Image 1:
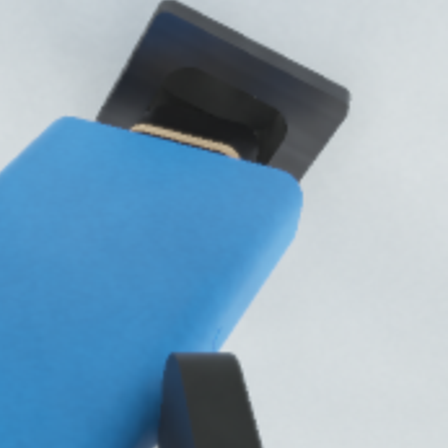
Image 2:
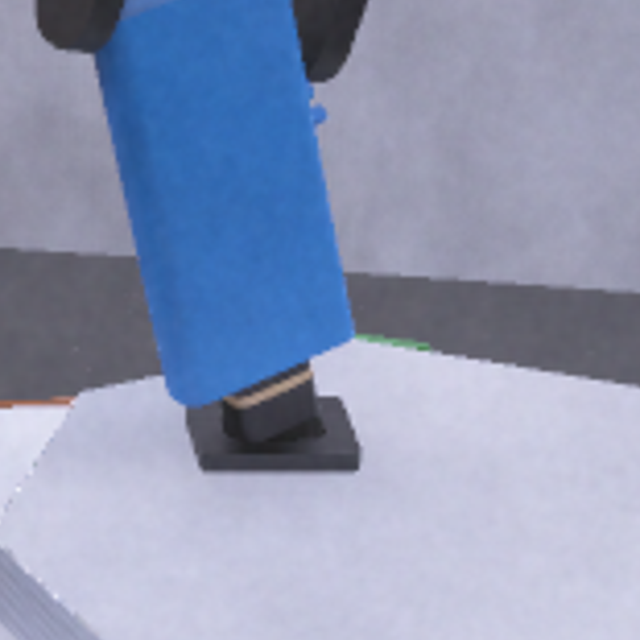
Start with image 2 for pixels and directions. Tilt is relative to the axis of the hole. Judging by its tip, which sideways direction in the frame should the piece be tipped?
Left
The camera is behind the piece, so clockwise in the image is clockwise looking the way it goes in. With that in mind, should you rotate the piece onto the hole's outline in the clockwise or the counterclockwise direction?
Rotate it in the clockwise direction.
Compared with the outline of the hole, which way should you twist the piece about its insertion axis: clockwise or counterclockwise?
Twist it clockwise.
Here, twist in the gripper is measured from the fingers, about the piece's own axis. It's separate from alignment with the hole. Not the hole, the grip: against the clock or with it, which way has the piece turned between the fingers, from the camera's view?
with
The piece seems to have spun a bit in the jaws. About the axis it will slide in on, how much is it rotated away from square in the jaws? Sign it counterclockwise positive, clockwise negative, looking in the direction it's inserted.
-2°
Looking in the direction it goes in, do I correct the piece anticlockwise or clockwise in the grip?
anticlockwise
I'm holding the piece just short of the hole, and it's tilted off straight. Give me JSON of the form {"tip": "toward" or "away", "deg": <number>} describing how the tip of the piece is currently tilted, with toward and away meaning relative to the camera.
{"tip": "away", "deg": 2}
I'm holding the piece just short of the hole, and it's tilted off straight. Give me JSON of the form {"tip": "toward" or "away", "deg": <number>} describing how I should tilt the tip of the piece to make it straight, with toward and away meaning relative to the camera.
{"tip": "toward", "deg": 2}
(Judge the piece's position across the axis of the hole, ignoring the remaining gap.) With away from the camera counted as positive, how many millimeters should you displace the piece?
2.2 mm
